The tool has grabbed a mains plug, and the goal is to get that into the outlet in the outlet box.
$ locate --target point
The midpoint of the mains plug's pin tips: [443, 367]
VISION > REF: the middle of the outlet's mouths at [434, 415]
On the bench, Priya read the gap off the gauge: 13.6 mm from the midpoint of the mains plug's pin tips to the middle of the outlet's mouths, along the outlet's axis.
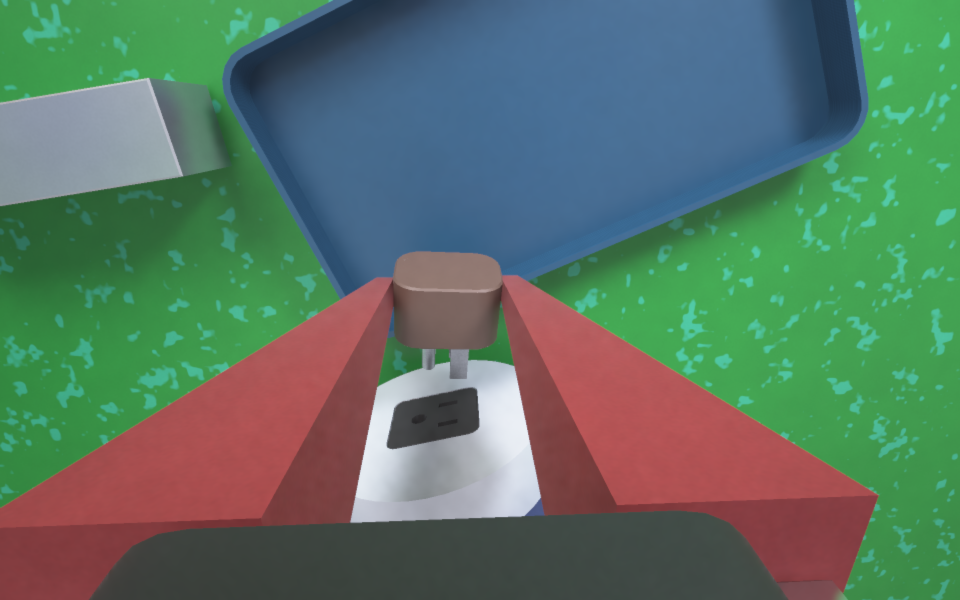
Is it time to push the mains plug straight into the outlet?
No. Swing the mains plug's rear end 14° left and 13° farther from the camera, pivoting on its tip. Shift the mains plug 8.3 mm left and 8.8 mm closer to the camera. Then guide it straight in.
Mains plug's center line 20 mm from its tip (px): [446, 323]
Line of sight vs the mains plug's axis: 52°
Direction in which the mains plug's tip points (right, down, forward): [-0.07, 0.86, 0.50]
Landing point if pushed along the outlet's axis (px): [452, 397]
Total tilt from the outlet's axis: 19°
